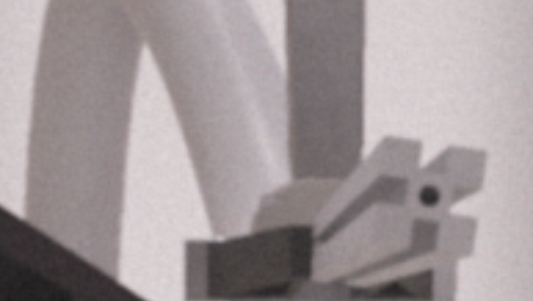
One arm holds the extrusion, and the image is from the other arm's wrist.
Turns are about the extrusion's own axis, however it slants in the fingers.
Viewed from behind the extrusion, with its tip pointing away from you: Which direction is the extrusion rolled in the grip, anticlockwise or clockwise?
anticlockwise
